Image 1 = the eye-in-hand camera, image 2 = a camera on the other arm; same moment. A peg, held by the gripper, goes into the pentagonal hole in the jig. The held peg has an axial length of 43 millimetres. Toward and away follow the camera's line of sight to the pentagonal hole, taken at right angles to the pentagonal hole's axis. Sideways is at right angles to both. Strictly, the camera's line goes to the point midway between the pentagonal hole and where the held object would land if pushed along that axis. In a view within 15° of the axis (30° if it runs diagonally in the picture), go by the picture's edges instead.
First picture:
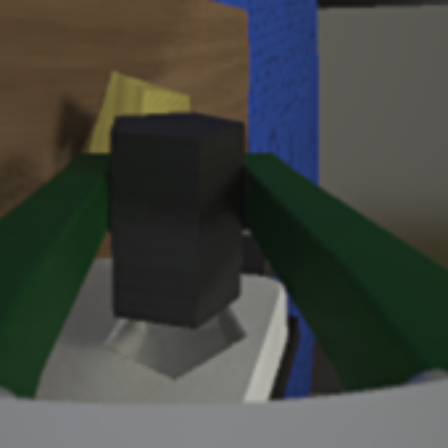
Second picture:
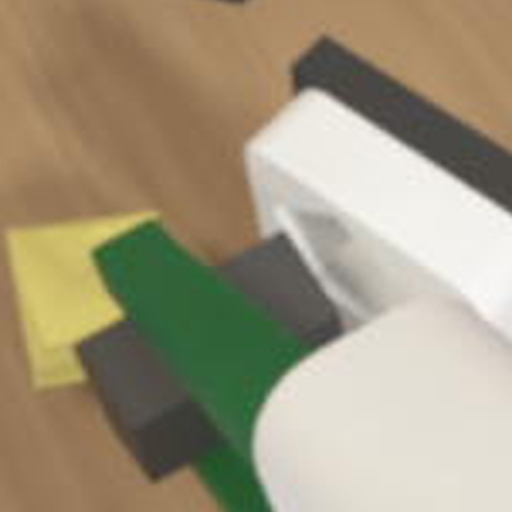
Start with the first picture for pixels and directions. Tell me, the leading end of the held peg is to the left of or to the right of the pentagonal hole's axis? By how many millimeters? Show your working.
Leading end at [171, 298], pentagonal hole at [175, 326]
Gap along the axis ≈ 8.4 mm
Pushed straight in, it lands at [175, 323]
Its miss has a component of 0.8 px to the right
Scale that way ≈ 4.1 px/mm
Offset = 0.8 / 4.1 = 0.2 mm
Answer: Right, 0.2 mm
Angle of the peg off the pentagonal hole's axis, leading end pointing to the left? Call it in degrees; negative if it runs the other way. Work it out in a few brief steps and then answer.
Leading end at [171, 298]
30 mm back along its center line: [172, 181]
If it were straight, that would be at [154, 196]
The difference has a component of 21.0 px to the right
At about 4.53 px/mm, that's 21.0 / 4.53 = 4.6 mm
Its tail end leans asin(4.6 / 30) = 9° that way, so its leading end points to the left
Answer: 9
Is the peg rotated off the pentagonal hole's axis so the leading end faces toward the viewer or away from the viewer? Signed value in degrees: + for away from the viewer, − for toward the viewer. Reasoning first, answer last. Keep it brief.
If it were straight, the peg would be seen about 49° from end-on
It's seen about 63° from end-on
Its tail end leans 63 - 49 = 14° away from the viewer, so its leading end points toward the viewer
Answer: -14
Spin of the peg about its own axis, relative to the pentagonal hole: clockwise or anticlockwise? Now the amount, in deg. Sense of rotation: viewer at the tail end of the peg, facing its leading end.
Anticlockwise, 22°
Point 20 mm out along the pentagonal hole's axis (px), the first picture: [164, 265]
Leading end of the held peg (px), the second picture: [308, 295]
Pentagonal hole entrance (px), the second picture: [342, 269]
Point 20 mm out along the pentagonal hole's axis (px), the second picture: [272, 340]
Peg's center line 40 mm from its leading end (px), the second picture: [125, 398]
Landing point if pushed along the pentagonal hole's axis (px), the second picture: [337, 266]
